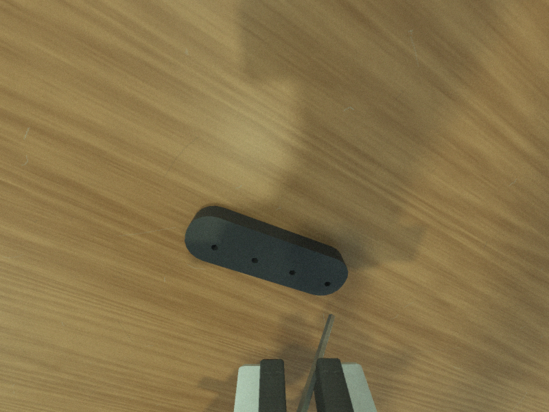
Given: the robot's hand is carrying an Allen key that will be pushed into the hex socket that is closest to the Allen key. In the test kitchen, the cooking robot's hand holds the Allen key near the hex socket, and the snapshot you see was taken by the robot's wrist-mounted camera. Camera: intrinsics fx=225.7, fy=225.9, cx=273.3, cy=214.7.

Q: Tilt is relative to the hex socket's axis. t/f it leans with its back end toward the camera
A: true
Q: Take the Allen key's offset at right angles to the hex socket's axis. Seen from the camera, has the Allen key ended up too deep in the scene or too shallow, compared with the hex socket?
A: Too deep
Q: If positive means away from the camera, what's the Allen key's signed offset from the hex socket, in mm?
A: +1.9 mm
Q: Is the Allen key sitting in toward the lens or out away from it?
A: out
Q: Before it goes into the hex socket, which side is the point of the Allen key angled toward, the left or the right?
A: It's angled toward the right.
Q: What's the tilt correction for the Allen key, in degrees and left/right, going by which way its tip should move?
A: 21° left
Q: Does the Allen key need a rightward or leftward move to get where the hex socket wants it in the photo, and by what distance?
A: Rightward, 2.6 mm
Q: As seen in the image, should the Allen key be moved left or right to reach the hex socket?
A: Right
